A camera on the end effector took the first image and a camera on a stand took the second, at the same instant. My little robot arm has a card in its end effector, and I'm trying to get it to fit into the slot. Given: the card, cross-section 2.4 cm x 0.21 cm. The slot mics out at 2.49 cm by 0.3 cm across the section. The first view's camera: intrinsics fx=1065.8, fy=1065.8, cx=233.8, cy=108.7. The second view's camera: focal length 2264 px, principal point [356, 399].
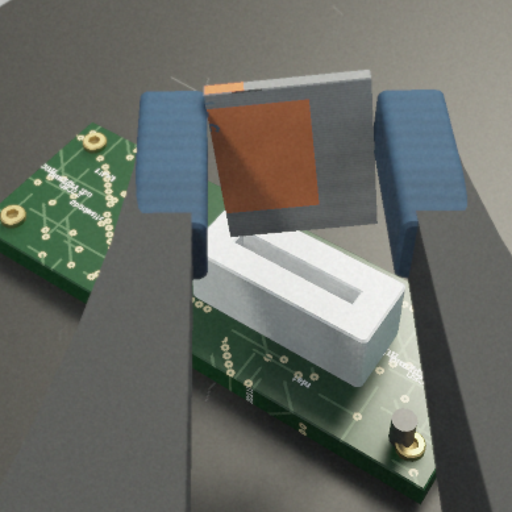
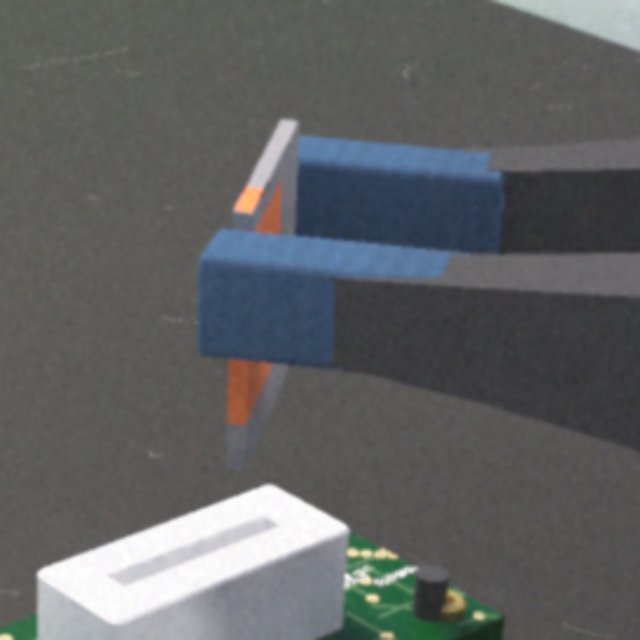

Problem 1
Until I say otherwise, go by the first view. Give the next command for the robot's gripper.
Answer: Tilt the card's upper end 6° right, pivoting on its bottom. Roll it 36° clockwise, as seen from its upper end. Shift the card 0.8 mm left and 6.4 mm to the far side. Then slide it straight in.
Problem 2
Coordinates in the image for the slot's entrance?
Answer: [296, 265]
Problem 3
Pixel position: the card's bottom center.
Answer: [303, 226]
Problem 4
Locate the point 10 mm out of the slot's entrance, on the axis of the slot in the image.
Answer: [298, 229]
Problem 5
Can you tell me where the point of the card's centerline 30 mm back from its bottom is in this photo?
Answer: [287, 92]
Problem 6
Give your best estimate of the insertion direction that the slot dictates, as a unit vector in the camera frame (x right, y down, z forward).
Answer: [0.01, 0.73, 0.68]
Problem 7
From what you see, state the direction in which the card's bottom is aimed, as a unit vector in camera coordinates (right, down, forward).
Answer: [0.12, 0.72, 0.68]
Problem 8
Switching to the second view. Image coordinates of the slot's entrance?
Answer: [198, 548]
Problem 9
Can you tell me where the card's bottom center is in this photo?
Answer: [258, 416]
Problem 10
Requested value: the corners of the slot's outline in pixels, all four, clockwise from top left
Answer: [108, 575], [267, 514], [283, 523], [124, 585]
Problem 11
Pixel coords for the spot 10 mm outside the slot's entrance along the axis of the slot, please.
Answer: [201, 473]
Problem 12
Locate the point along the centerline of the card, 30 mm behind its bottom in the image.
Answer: [267, 180]
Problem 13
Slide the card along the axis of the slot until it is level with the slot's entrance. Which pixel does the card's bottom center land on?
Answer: [251, 555]
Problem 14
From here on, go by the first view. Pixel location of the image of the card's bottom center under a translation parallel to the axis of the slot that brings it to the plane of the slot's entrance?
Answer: [299, 295]
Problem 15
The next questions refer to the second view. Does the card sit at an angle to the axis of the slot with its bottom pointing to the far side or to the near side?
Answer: Far side
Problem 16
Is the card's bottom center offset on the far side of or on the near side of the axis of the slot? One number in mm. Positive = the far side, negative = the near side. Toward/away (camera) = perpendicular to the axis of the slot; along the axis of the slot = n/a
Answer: -1.1
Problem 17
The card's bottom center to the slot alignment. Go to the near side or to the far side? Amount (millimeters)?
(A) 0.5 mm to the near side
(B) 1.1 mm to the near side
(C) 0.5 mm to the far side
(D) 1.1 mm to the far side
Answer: D
